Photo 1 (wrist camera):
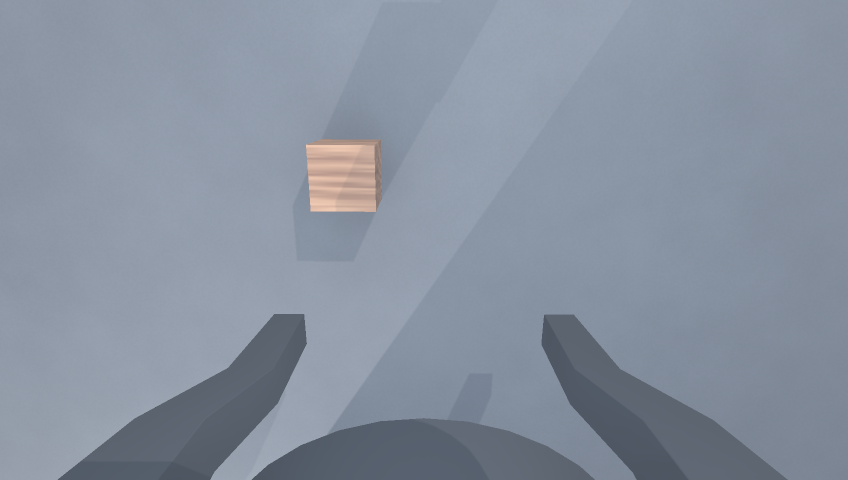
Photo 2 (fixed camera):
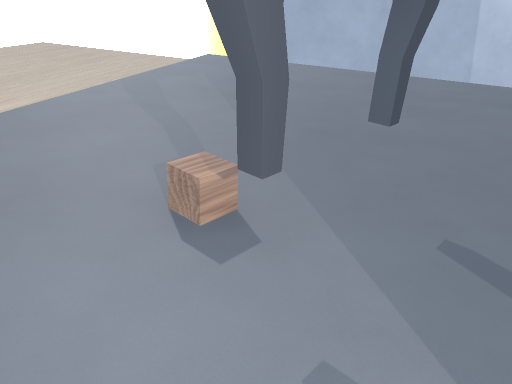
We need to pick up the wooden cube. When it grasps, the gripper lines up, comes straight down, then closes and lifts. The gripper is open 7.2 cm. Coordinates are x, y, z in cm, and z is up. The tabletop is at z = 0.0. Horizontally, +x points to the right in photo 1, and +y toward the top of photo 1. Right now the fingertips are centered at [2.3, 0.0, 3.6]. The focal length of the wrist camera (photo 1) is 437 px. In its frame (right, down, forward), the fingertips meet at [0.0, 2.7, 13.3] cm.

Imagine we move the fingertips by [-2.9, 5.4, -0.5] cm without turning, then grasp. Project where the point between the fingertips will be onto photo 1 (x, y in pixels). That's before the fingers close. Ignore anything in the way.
[320, 145]

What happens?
The fingers miss it, and close on air.
